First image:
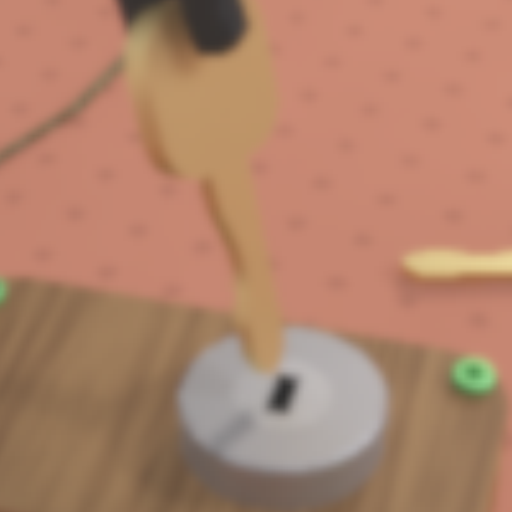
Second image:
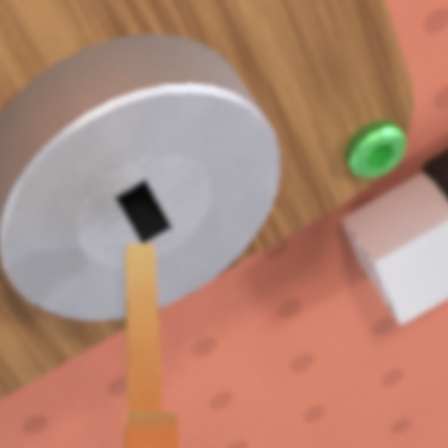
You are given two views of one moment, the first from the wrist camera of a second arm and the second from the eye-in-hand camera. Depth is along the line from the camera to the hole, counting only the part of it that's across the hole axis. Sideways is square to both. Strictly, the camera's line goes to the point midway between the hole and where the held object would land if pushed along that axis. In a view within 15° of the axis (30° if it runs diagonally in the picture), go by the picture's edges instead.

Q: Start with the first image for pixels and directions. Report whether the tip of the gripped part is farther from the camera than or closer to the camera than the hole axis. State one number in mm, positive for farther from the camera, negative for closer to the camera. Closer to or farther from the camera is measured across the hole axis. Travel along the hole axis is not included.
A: 0
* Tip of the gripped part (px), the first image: (266, 371)
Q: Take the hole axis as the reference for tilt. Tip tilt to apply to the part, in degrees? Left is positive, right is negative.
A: +11°
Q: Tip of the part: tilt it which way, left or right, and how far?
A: 11° to the left
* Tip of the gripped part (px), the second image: (138, 252)
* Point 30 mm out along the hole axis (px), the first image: (284, 202)
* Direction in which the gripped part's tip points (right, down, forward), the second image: [0.03, -0.66, 0.75]
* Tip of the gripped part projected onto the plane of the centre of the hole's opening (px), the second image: (123, 225)
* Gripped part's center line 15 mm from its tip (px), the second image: (142, 368)
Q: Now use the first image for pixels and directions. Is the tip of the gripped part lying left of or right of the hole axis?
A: Left
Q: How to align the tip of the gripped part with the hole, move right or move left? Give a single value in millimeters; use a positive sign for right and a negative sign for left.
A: 2
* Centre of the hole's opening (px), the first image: (282, 394)
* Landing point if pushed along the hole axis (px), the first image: (266, 392)
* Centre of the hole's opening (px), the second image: (143, 212)
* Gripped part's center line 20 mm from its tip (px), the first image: (234, 221)
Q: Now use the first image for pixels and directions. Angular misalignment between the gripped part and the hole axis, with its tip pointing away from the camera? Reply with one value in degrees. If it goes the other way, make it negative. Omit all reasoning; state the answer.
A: -18
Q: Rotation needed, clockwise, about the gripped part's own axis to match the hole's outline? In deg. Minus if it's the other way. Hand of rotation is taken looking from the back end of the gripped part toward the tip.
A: -24
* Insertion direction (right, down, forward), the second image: [-0.31, -0.71, 0.63]
